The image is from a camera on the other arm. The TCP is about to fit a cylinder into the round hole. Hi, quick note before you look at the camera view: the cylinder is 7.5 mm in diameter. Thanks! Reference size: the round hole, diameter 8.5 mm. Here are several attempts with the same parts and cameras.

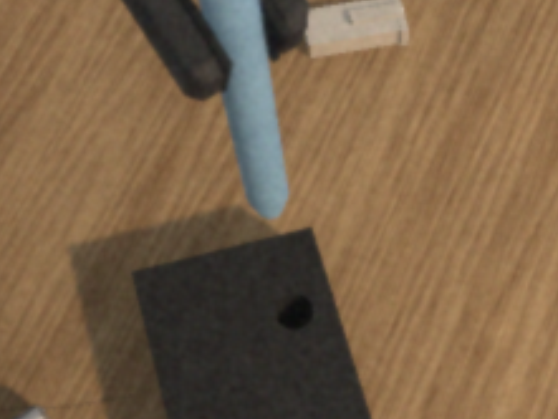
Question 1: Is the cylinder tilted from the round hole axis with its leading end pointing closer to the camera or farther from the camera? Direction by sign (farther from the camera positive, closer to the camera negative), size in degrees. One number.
0
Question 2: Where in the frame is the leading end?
(269, 207)
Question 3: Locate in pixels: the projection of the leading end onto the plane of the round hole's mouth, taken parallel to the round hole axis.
(289, 304)

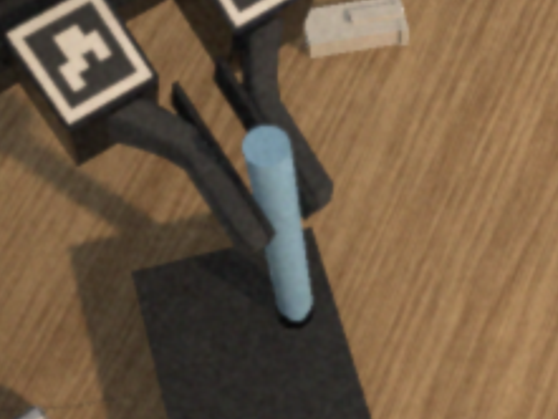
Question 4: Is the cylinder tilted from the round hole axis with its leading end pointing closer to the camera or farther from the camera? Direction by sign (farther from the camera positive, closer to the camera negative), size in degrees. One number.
0
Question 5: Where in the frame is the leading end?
(296, 310)
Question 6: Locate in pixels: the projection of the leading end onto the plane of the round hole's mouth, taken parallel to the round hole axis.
(296, 311)

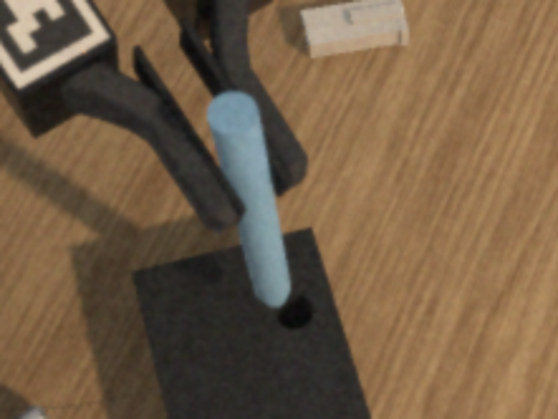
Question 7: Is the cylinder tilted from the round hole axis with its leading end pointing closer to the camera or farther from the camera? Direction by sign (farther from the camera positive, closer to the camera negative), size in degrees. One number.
0
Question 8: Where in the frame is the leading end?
(274, 297)
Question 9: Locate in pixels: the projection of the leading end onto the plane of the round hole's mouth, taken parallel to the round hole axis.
(279, 318)

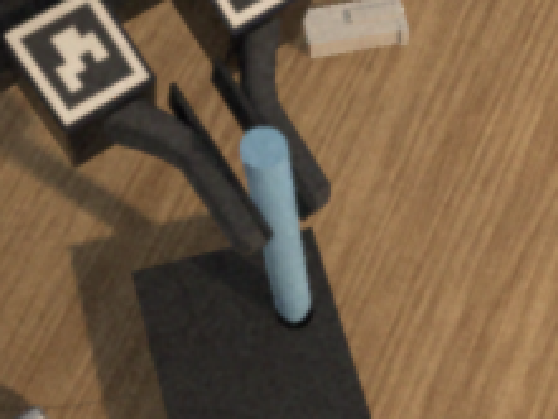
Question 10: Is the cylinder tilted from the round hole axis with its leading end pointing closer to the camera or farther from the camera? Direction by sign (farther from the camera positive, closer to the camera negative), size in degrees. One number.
0
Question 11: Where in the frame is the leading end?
(294, 311)
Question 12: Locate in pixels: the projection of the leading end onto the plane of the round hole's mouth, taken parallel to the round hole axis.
(294, 312)

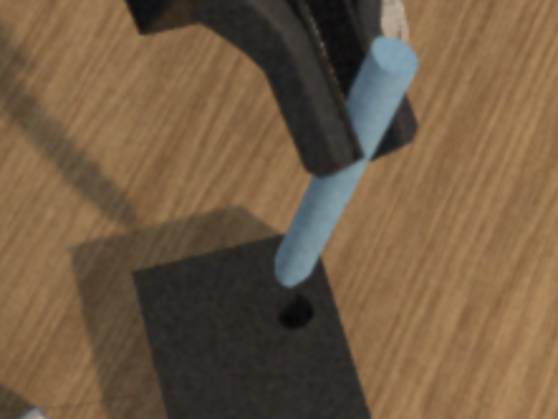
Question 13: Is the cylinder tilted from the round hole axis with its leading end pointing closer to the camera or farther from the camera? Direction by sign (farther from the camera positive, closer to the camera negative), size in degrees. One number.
-4
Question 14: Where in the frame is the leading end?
(287, 276)
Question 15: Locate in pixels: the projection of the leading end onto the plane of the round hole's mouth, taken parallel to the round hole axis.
(293, 311)

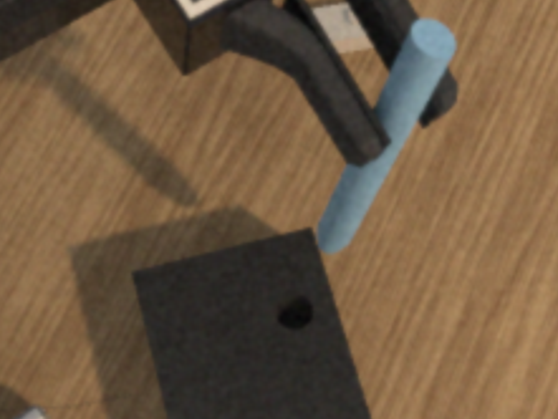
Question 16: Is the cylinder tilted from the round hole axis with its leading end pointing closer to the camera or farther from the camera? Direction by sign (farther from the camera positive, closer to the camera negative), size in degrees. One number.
-1
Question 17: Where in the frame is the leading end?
(328, 244)
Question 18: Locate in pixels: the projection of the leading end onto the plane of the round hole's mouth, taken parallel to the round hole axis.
(330, 270)

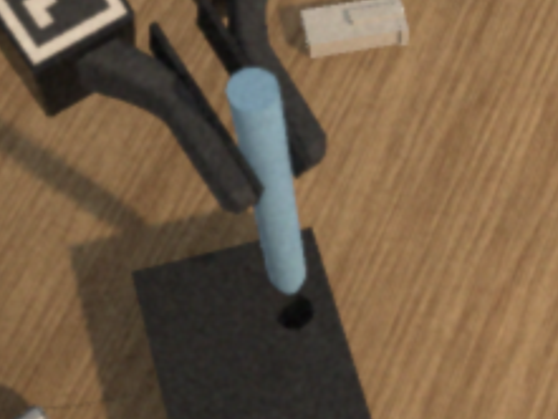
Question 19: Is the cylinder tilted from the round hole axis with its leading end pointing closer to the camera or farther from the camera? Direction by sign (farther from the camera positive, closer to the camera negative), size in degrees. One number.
0
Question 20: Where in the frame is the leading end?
(289, 283)
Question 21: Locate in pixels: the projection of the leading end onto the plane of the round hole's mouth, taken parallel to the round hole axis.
(294, 311)

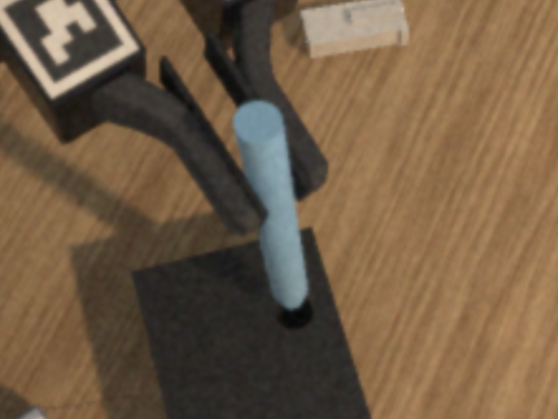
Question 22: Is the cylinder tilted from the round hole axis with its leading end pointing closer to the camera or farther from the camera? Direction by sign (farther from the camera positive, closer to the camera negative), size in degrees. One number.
0
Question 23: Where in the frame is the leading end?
(291, 298)
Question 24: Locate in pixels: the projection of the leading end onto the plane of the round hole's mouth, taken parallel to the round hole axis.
(293, 311)
